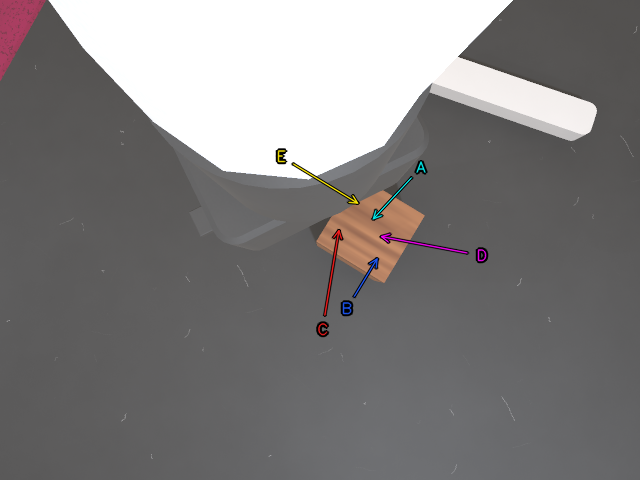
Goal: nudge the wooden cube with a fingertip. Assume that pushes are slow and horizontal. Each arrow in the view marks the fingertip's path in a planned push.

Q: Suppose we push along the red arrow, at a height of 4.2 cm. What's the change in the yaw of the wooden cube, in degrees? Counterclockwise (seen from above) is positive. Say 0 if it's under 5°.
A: -31
